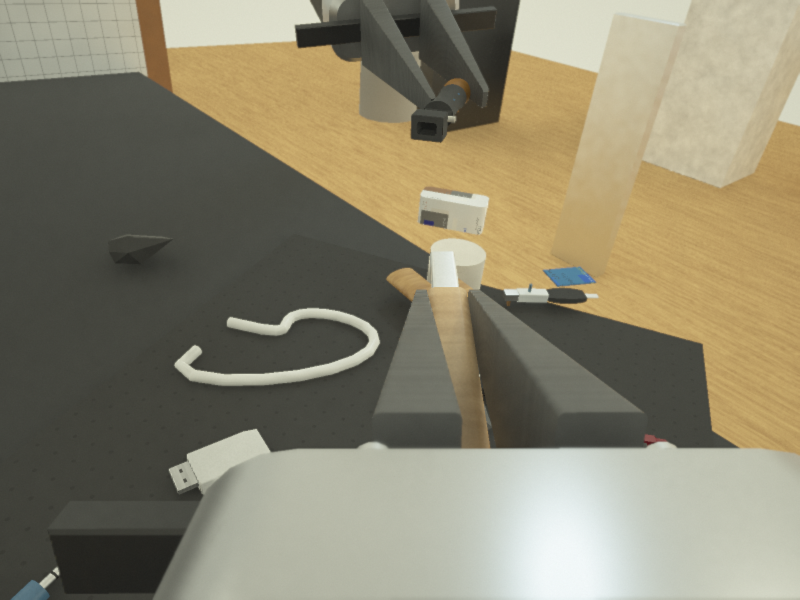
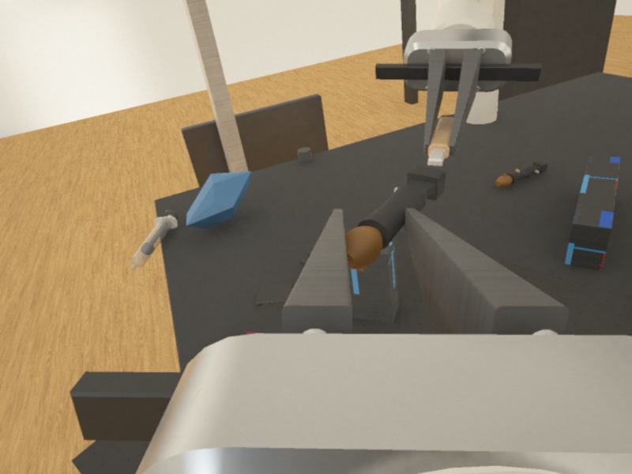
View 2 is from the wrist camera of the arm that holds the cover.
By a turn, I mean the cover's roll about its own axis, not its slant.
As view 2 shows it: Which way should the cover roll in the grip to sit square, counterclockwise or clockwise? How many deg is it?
3.9° clockwise
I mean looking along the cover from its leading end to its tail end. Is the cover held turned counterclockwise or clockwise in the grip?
clockwise
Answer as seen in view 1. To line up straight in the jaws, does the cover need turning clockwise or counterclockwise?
counterclockwise
